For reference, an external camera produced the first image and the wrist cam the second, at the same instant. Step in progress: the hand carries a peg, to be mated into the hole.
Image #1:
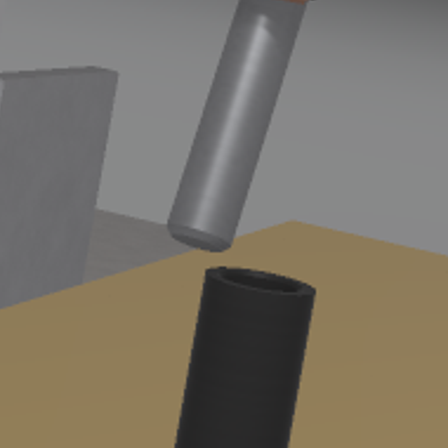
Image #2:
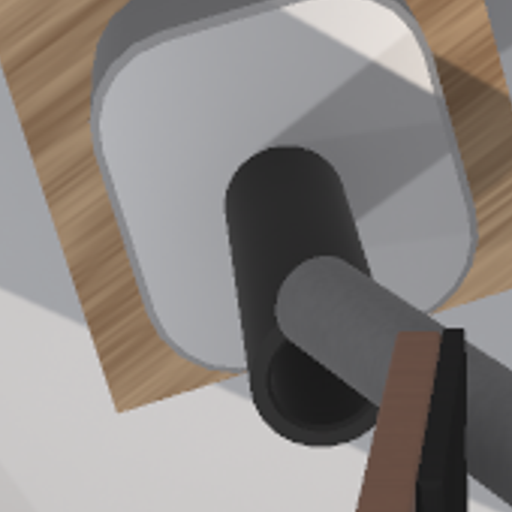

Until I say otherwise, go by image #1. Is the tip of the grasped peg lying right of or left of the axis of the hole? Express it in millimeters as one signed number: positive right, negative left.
-7
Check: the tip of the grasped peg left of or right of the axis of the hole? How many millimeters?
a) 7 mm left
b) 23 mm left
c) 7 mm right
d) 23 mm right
a
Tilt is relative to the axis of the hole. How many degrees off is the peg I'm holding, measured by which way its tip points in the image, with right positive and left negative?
-7.3°
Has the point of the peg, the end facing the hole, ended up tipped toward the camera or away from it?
Toward the camera
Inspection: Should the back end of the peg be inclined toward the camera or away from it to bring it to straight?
The back end should be inclined 19.7° toward the camera.
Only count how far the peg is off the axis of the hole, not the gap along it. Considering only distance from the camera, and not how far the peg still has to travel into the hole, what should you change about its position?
Move it closer to the camera
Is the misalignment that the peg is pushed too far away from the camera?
Yes
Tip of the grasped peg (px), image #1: [196, 243]
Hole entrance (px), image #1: [260, 280]
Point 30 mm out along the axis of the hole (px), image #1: [310, 2]
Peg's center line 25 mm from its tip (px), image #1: [264, 28]
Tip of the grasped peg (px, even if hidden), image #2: [314, 298]
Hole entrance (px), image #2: [325, 377]
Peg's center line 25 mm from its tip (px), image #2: [473, 410]
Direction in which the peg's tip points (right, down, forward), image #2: [-0.54, -0.19, 0.82]
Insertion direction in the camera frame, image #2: [-0.20, -0.21, 0.96]
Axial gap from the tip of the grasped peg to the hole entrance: 2 mm
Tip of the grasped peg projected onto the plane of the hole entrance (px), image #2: [312, 287]
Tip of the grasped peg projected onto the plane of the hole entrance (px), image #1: [192, 265]
